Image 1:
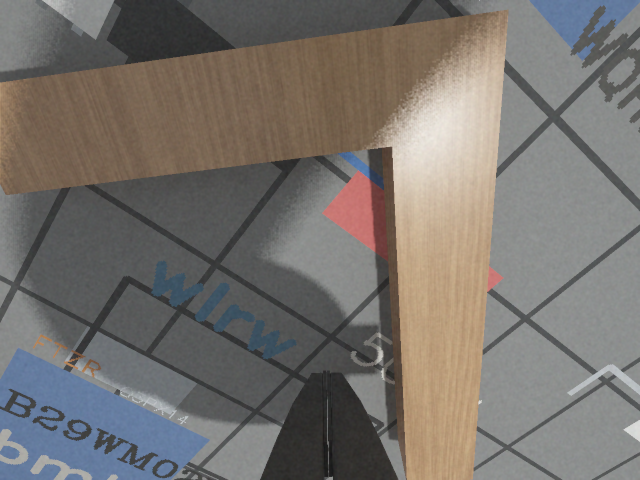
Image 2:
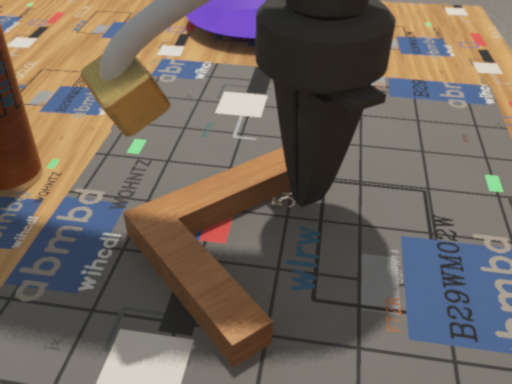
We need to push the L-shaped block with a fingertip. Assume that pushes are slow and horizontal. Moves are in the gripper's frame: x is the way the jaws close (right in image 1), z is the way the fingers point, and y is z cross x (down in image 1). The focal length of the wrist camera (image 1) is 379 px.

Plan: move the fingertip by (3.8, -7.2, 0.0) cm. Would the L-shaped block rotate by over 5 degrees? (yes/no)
yes
